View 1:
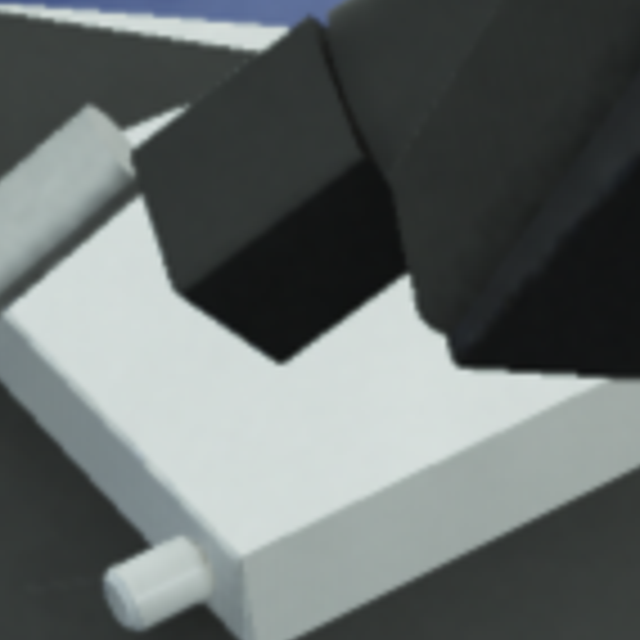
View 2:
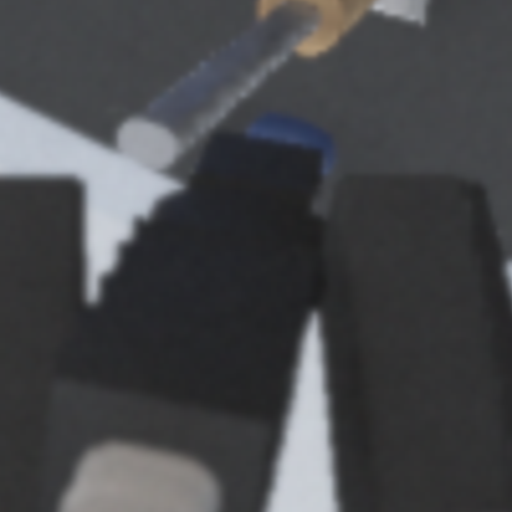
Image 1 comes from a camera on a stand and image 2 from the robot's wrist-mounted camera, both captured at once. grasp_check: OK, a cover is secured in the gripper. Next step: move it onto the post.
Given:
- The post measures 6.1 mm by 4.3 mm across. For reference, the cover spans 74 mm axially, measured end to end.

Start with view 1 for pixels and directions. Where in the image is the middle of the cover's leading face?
(203, 260)

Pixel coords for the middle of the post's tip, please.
(119, 146)

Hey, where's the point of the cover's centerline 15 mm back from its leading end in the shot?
(433, 88)

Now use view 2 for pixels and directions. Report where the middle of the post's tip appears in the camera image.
(147, 144)

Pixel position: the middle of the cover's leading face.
(262, 182)

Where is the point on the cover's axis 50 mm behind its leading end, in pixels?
(166, 441)

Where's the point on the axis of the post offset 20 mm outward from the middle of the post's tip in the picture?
(74, 205)

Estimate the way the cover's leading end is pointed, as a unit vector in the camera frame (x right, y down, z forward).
[0.22, -0.29, 0.93]

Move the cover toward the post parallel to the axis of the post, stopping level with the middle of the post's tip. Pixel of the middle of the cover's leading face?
(266, 178)

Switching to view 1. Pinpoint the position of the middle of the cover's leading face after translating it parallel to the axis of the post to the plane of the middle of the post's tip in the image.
(183, 278)

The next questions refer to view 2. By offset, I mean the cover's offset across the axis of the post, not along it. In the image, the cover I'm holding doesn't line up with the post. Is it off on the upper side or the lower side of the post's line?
lower

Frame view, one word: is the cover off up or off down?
down

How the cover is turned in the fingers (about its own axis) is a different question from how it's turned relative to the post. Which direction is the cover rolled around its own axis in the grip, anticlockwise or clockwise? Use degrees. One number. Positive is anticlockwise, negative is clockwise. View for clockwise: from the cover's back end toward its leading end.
-7

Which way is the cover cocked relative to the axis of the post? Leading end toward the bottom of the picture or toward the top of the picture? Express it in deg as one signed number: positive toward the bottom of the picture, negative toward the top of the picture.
-3

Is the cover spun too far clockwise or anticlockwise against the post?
anticlockwise

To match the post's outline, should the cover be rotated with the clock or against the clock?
with

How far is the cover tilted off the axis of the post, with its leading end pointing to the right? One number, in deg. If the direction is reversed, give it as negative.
-7

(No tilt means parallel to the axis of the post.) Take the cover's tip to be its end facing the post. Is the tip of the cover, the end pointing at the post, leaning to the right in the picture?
No

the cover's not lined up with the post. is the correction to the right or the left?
to the left

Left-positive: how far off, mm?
-11.7 mm
